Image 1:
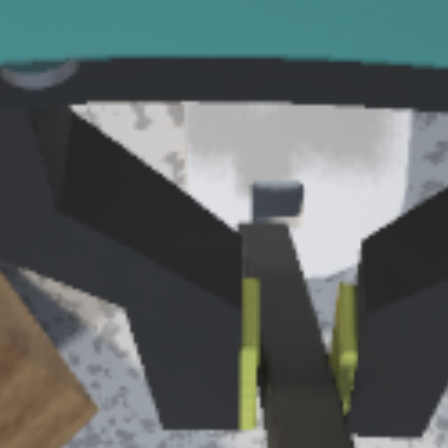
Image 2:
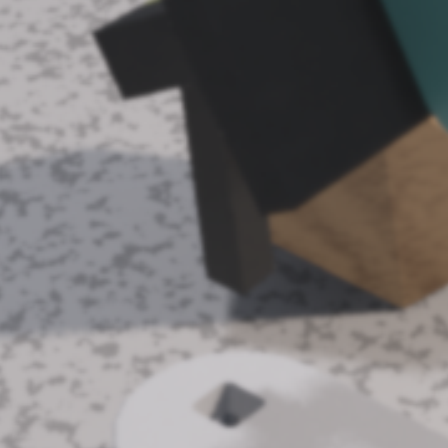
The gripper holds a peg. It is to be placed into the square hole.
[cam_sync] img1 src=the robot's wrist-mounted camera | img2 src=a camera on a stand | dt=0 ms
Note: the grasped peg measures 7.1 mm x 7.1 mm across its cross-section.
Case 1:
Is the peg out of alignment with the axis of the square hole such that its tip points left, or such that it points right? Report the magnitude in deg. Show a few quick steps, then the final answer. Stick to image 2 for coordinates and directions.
Tip at [240, 272]
20 mm back along its center line: [225, 151]
If it were straight, that would be at [234, 146]
The difference has a component of 9.2 px left
At about 7.83 px/mm, that's 9.2 / 7.83 = 1.2 mm
Its tail end leans asin(1.2 / 20) = 3° that way, so its tip points right
Answer: Right, 3 deg
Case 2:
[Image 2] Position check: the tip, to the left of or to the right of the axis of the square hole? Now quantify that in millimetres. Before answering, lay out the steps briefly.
Tip at [240, 272], square hole at [228, 404]
Gap along the axis ≈ 21.8 mm
Pushed straight in, it lands at [246, 398]
Its miss has a component of 17.9 px right
Scale that way ≈ 7.13 px/mm
Offset = 17.9 / 7.13 = 2.5 mm
Answer: Right, 2.5 mm
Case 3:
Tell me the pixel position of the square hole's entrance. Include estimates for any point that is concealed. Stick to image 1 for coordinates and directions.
[277, 204]
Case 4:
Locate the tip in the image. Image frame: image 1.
[261, 245]
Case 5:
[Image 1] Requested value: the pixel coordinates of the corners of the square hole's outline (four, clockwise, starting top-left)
[251, 179], [304, 181], [303, 229], [251, 227]
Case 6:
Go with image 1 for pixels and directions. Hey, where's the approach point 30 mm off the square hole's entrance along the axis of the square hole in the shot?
[281, 274]
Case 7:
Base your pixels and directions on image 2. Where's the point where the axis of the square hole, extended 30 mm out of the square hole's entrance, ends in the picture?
[218, 227]
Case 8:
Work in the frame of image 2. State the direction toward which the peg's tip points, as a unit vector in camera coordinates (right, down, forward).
[0.08, 0.71, 0.70]
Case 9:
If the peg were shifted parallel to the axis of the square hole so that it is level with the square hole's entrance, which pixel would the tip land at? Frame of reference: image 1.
[261, 197]
